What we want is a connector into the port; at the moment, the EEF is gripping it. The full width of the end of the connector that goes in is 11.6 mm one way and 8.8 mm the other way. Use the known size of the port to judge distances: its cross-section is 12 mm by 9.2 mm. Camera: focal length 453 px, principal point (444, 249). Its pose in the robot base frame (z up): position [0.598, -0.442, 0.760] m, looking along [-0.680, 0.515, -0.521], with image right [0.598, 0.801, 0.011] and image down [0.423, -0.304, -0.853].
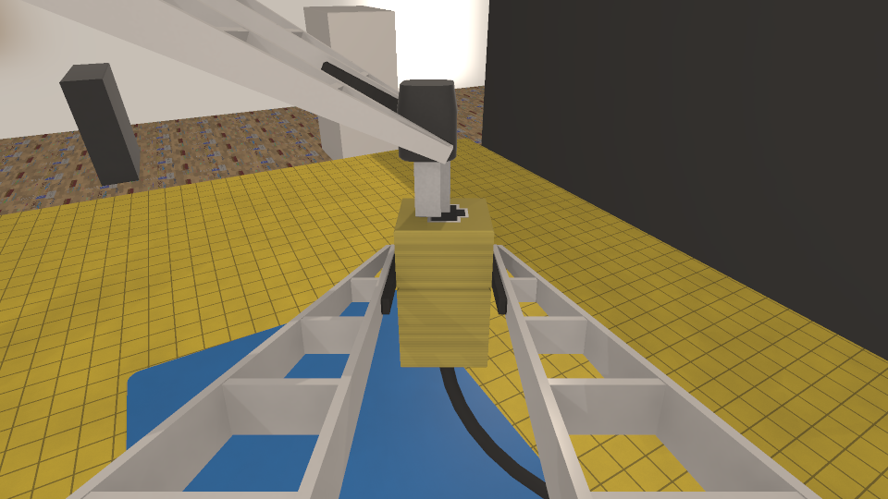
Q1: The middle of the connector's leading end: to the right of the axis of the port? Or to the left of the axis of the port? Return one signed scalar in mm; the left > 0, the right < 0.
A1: 3.9
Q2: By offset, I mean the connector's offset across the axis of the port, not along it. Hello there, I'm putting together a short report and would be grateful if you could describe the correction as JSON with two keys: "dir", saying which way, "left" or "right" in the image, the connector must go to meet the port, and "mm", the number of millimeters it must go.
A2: {"dir": "right", "mm": 3.9}
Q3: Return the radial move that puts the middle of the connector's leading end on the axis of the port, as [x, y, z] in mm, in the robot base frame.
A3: [2.5, 3.0, 0.1]
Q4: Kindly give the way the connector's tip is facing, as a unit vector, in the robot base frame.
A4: [0.09, -0.05, -1.00]
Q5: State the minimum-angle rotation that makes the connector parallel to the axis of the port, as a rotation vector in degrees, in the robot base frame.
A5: [0, 0, 0]
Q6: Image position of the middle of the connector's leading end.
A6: (429, 209)
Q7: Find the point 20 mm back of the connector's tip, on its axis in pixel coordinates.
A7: (428, 134)
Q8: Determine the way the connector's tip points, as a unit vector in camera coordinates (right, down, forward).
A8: [0.00, 0.90, 0.44]
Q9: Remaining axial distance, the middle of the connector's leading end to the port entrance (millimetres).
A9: 0.9 mm
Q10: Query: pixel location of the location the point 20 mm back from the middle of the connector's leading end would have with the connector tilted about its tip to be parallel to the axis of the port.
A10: (428, 134)
